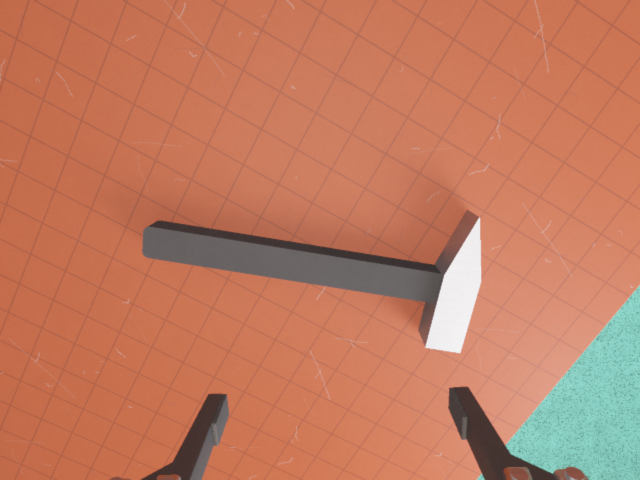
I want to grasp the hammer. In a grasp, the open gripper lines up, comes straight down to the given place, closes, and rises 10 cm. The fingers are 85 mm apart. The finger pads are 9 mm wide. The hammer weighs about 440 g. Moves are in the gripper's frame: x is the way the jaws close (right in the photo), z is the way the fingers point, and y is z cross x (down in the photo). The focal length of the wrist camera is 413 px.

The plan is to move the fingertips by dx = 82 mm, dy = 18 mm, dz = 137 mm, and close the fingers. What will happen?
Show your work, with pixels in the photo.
Open fingertips: (388, 296) and (508, 291)
Their height above the table: 15 mm
Way in: a finger hits the hammer at (387, 295).
Answer: A finger hits the hammer on the way in.

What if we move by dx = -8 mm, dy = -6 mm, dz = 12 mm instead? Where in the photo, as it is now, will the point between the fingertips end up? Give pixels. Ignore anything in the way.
(317, 370)

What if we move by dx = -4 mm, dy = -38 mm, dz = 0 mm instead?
(323, 311)

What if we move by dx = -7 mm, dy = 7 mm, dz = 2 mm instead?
(320, 413)
